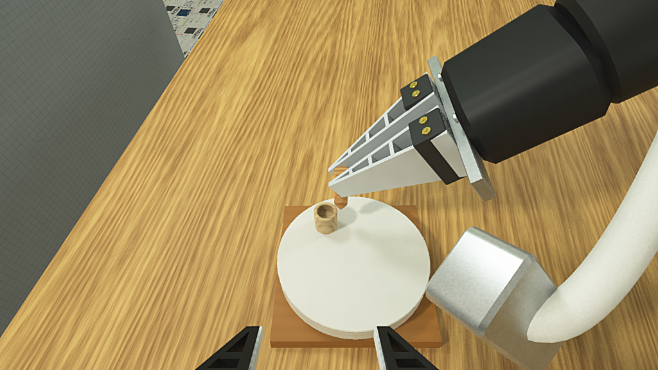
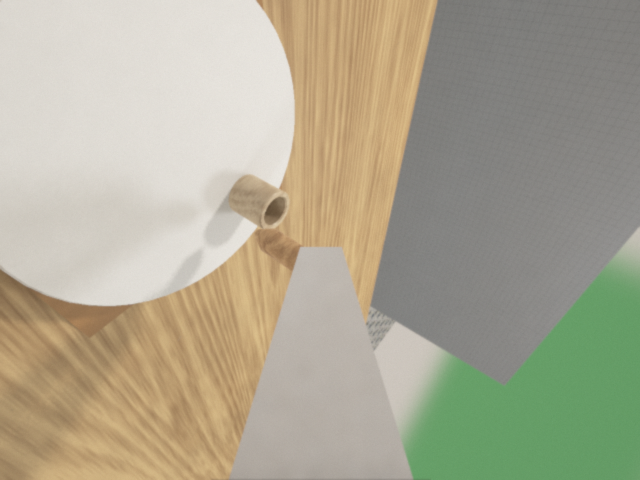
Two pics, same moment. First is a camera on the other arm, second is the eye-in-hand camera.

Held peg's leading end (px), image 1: (340, 207)
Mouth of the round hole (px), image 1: (325, 210)
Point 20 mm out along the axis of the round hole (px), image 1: (324, 191)
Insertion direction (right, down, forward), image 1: [0.02, 0.66, 0.75]
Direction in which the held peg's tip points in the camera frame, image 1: [0.01, 0.65, 0.76]
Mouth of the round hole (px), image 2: (275, 211)
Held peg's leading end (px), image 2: (258, 232)
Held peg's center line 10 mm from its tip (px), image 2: (278, 246)
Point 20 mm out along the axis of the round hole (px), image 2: (318, 236)
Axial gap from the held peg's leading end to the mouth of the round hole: 0.5 mm
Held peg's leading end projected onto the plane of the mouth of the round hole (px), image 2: (257, 232)
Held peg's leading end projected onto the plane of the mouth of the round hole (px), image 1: (340, 207)
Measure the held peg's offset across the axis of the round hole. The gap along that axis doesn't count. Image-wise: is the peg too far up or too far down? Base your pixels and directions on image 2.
Too far down
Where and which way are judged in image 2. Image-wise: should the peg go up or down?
Up
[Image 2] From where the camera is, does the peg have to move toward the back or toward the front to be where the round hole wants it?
back
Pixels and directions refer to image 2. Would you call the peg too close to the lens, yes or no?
Yes
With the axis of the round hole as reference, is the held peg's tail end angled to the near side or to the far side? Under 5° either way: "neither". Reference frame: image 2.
neither
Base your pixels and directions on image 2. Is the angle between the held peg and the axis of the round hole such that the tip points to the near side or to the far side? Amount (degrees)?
1° to the far side
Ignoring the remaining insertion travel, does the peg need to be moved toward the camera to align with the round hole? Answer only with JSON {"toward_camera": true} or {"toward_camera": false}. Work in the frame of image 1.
{"toward_camera": true}
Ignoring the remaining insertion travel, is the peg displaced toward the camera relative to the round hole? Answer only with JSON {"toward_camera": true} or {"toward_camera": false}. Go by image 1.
{"toward_camera": false}
